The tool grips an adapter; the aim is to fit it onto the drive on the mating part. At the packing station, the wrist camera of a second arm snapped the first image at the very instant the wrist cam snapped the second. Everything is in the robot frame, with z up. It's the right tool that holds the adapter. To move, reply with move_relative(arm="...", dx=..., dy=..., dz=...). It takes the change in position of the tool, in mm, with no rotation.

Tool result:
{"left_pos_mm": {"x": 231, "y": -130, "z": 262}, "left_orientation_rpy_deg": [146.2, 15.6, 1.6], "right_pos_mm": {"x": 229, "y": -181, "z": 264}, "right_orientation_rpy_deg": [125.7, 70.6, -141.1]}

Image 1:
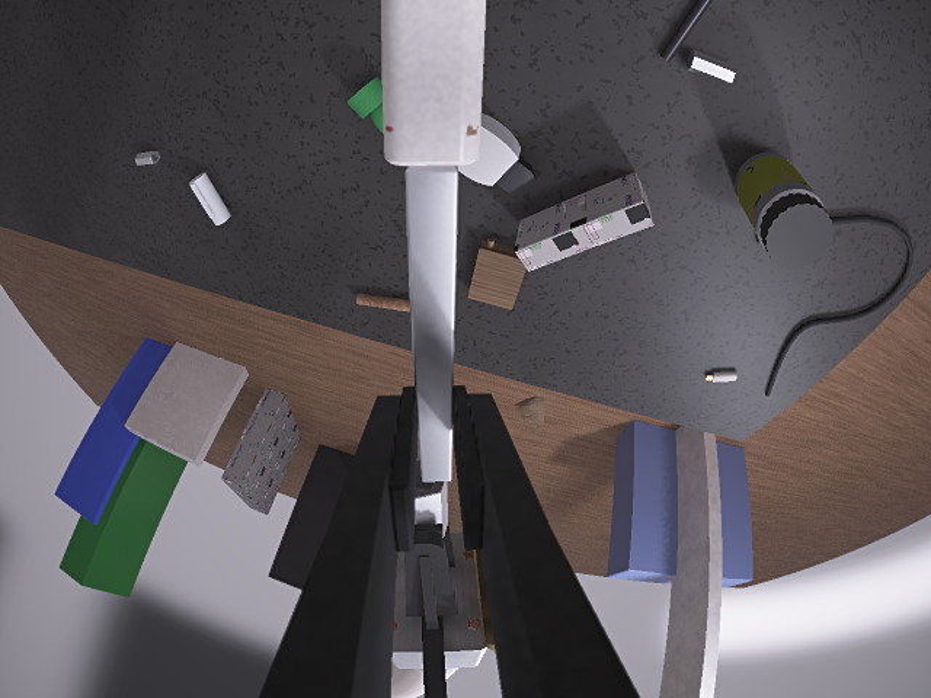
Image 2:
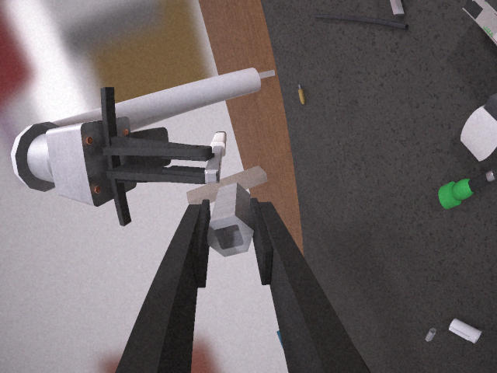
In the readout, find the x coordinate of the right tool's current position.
229 mm
